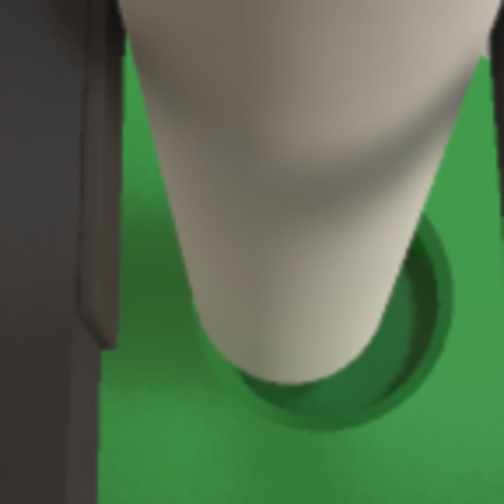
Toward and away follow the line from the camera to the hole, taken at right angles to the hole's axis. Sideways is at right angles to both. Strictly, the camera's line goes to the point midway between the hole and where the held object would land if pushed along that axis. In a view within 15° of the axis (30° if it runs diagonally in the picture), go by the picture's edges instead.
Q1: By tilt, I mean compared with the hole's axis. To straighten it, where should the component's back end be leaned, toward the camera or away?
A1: It should be leaned away from the camera.

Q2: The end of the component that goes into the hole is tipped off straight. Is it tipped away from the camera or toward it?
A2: away

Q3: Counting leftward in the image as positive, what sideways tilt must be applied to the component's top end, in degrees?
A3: 6°

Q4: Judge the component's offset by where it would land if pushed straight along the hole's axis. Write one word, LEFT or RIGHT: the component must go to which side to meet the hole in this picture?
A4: RIGHT

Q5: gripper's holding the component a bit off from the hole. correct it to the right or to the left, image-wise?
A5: to the right

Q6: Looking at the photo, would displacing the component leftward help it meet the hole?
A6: No
